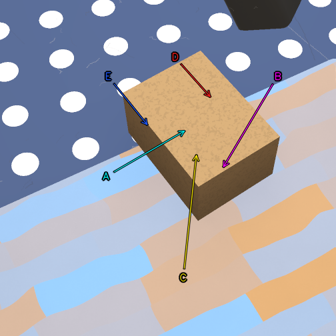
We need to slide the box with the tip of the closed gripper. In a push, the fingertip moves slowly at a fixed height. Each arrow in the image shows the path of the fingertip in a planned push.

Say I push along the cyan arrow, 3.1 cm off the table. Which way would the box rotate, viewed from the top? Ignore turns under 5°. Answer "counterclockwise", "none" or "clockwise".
none
